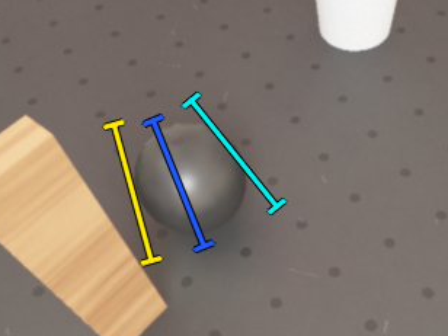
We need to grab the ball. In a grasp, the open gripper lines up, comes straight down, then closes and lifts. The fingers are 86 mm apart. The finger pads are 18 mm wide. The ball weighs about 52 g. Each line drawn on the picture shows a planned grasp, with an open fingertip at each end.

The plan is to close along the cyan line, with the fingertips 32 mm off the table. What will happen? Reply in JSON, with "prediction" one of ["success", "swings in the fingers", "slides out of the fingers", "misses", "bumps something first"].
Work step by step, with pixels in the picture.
Open fingertips: (191, 100) and (276, 206)
Way in: clear.
The fingers overlap it by 18 mm from their tips.
They meet a corner or a slope.
That's too steep for friction to hold.
Answer: {"prediction": "slides out of the fingers"}
